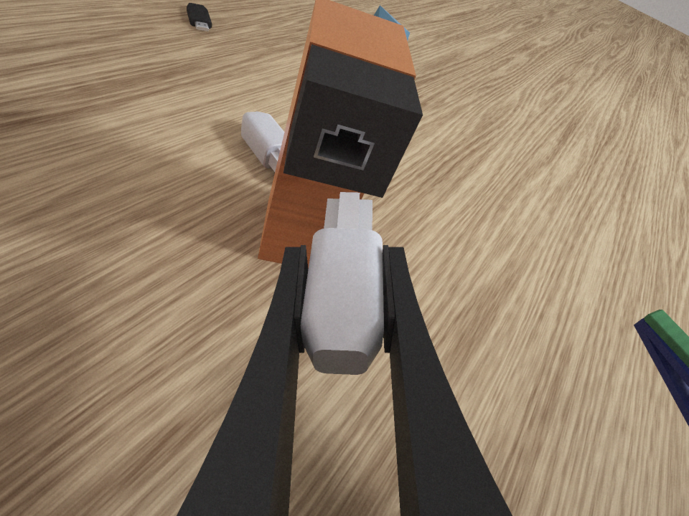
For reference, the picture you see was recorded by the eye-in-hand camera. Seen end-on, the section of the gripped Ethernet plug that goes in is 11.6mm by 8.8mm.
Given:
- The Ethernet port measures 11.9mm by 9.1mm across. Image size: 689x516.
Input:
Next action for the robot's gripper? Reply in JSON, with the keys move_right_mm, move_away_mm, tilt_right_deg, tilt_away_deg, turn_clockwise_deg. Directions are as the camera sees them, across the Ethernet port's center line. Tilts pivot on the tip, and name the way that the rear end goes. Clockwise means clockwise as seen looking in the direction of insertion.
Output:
{"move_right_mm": -1.5, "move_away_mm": -12.6, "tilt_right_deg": 3, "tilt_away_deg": 1, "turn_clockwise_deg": 17}

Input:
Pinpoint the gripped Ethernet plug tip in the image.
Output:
(349, 208)

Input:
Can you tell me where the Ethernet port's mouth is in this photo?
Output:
(343, 150)

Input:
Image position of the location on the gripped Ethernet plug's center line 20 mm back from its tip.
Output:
(346, 263)

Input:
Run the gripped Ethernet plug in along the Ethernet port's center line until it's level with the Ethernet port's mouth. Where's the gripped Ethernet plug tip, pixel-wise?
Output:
(349, 189)

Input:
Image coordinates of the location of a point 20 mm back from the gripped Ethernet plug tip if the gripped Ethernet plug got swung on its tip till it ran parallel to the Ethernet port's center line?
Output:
(350, 264)
